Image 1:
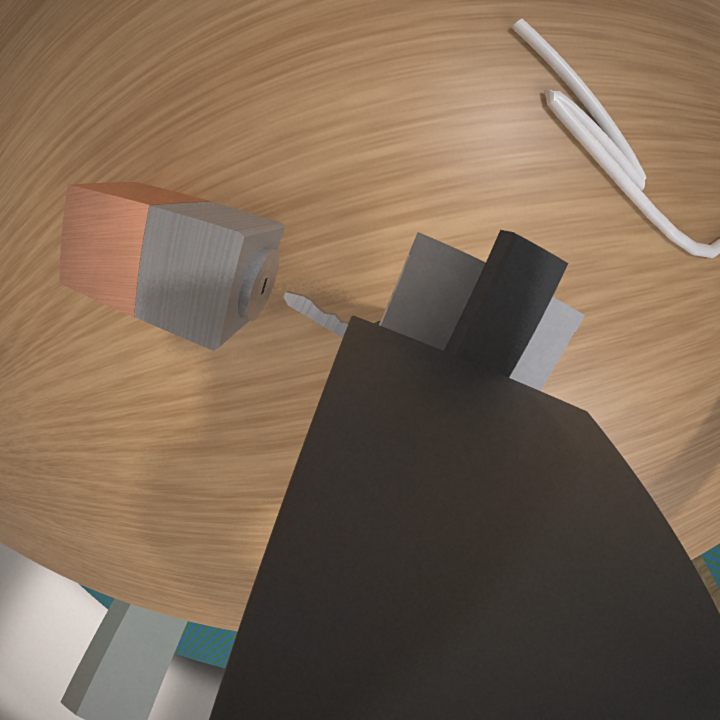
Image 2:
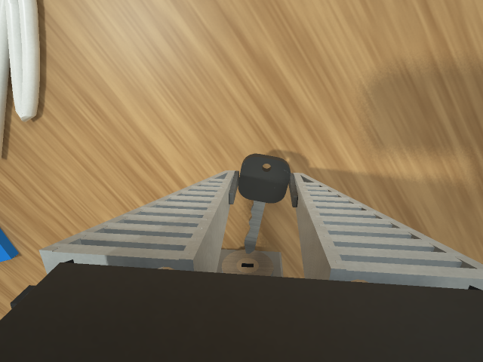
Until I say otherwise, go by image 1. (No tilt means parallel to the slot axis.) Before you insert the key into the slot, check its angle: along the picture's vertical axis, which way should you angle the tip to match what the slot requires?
Down
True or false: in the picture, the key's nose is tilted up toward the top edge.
True
